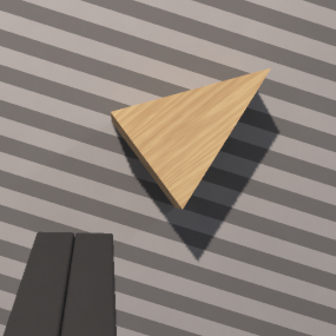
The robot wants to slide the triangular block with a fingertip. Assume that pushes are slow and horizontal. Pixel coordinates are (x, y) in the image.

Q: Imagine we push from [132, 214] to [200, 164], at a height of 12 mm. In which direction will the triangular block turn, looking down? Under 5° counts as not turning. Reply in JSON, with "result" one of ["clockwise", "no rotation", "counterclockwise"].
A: {"result": "counterclockwise"}
